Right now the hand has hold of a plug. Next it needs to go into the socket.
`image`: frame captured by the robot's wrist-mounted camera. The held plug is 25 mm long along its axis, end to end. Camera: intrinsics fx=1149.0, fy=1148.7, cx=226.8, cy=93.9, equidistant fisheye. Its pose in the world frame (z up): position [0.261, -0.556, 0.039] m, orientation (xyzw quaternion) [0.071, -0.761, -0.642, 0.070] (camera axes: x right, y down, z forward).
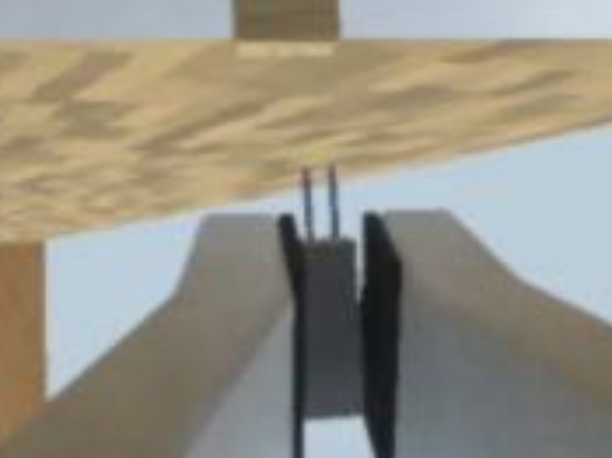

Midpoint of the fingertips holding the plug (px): (326, 310)
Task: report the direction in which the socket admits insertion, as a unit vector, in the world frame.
[0.00, 0.00, -1.00]
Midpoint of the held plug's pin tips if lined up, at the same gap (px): (287, 168)
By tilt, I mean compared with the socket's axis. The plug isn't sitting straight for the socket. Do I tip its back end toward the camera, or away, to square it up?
Toward
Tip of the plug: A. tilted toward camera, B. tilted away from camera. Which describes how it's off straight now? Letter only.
A
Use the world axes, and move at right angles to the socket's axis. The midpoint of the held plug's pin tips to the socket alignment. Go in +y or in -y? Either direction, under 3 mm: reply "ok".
ok
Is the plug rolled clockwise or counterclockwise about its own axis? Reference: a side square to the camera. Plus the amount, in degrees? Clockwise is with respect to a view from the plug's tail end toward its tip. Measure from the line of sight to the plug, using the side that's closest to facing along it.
Unclear from this view: probably between 43° clockwise and 5° counterclockwise. A closer look or another angle would help.
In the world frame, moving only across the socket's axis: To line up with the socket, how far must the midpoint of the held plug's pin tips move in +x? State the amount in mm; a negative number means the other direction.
2.8
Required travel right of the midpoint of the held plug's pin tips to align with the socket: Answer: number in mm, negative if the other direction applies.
-3.1
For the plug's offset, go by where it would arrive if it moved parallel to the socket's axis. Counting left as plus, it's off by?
-3.1 mm
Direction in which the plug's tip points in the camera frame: [-0.06, -1.00, 0.02]
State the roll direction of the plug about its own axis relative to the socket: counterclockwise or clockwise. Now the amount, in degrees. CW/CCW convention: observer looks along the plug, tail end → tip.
Unclear from this view: somewhere between 31° clockwise and 18° counterclockwise. I'd look again from closer, or from another side.
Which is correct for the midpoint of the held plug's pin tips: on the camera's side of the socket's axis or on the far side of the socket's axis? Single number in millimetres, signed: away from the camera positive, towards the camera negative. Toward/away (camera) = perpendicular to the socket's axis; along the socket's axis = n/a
-0.4
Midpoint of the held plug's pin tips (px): (318, 166)
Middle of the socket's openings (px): (284, 49)
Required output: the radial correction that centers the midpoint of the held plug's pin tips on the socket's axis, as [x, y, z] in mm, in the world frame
[2.8, 1.2, 0.0]
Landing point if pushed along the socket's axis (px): (315, 48)
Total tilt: 9°
